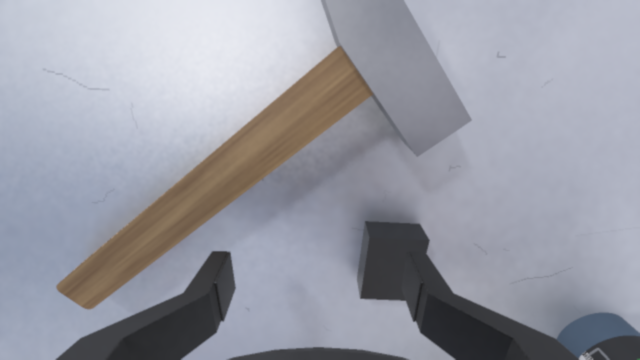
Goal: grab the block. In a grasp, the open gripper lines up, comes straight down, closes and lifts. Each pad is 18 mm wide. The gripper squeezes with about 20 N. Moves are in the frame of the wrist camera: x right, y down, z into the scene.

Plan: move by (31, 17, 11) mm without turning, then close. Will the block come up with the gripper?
No.
